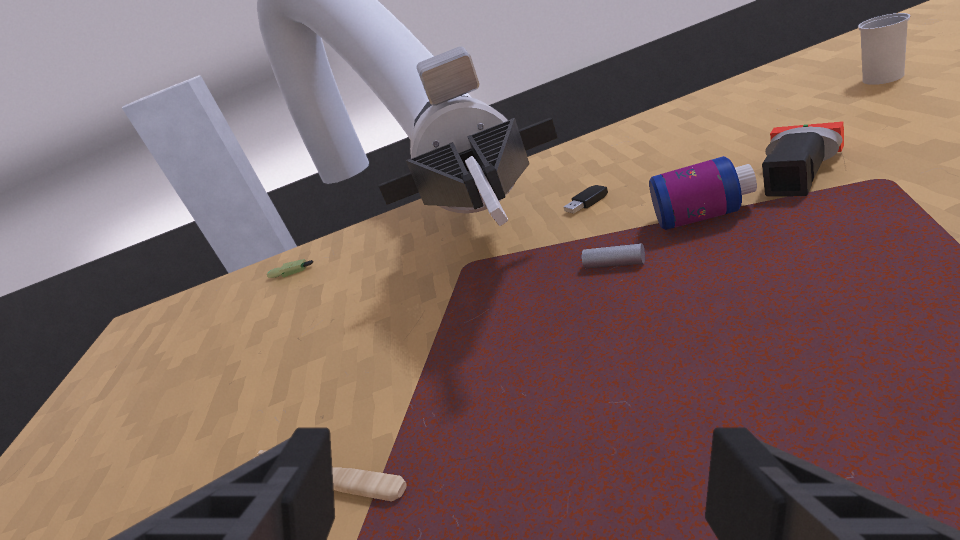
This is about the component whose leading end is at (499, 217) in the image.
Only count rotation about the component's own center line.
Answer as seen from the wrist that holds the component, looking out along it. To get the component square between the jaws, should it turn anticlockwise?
yes
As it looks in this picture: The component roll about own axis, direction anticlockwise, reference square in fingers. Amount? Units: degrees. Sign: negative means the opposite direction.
+16.5
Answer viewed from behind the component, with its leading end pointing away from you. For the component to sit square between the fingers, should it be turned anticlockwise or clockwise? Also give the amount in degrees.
anticlockwise, 16.5 degrees
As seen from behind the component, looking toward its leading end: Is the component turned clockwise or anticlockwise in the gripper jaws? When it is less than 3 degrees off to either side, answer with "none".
clockwise
